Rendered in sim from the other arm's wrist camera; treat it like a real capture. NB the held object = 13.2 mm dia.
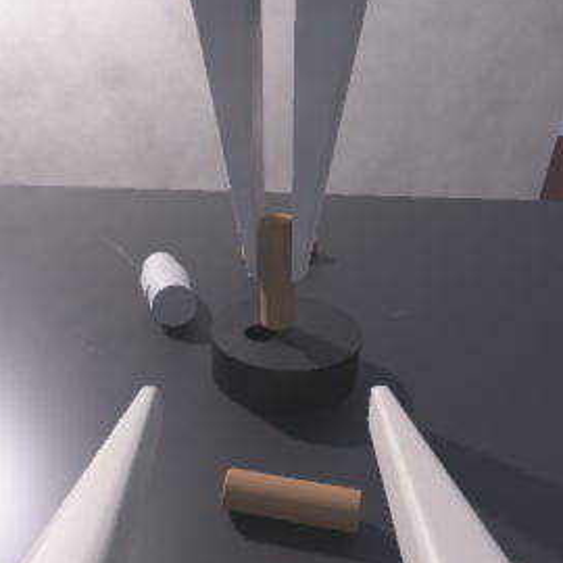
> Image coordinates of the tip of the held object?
[278, 324]

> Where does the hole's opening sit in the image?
[260, 333]

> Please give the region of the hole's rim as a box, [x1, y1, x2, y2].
[243, 324, 278, 342]

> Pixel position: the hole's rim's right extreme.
[278, 334]

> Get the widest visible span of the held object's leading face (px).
29

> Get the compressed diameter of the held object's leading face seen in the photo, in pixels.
12

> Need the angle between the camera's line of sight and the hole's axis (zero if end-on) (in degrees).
60.2

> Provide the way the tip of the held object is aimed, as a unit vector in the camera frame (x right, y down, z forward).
[0.01, 0.85, 0.52]

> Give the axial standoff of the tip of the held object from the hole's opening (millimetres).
3

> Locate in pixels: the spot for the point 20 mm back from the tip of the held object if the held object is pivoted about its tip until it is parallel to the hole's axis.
[281, 278]

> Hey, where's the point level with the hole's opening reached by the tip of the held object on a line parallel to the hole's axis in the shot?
[278, 330]

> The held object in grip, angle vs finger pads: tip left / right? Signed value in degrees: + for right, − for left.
0.0

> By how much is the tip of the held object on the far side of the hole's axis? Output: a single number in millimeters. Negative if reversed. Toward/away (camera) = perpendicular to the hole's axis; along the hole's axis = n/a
3

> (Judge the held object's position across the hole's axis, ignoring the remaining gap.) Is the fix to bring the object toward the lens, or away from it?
Toward the lens, 3 mm.

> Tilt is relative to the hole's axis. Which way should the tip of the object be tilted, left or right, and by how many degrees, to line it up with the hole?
Left, 2.9 degrees

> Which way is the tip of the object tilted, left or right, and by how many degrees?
Right, 2.9 degrees
